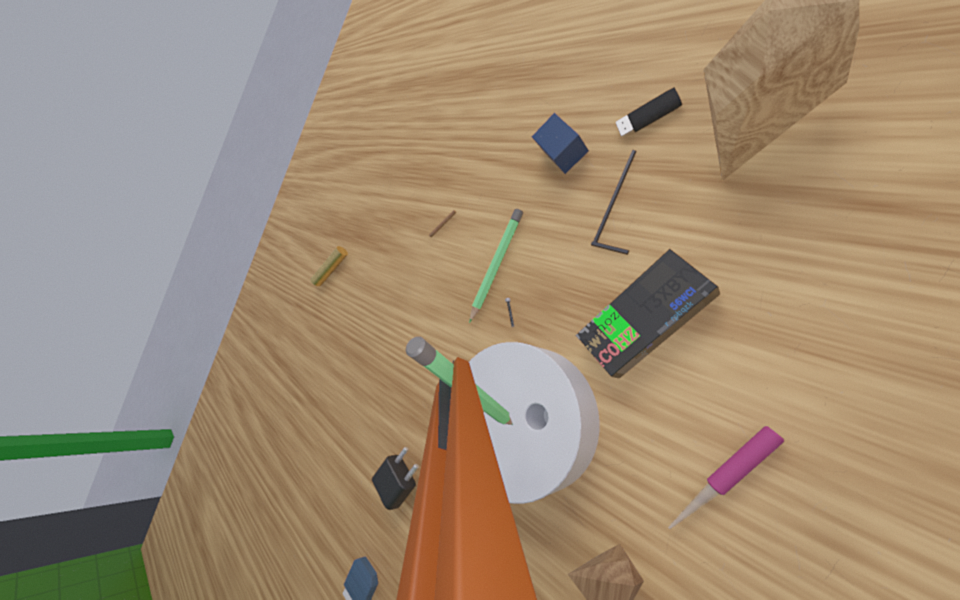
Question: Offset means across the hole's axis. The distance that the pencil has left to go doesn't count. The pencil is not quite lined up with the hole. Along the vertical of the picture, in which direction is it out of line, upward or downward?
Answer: Downward
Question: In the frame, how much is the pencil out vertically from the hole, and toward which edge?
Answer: 4 mm, toward the bottom edge
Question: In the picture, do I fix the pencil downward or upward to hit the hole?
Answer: Fix it upward in the picture.
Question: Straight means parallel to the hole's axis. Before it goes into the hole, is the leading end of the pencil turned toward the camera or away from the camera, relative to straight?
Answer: away
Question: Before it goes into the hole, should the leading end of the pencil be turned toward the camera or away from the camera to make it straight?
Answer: toward
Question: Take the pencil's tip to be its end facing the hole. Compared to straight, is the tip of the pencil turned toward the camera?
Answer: No
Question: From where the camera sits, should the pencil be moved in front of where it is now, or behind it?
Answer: in front
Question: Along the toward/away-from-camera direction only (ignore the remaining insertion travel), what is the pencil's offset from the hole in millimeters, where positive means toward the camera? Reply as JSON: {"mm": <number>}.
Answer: {"mm": -5}
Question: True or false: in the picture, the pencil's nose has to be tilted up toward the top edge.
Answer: True
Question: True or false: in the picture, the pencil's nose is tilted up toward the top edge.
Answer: False
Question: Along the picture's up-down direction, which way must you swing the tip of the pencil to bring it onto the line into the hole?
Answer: Upward
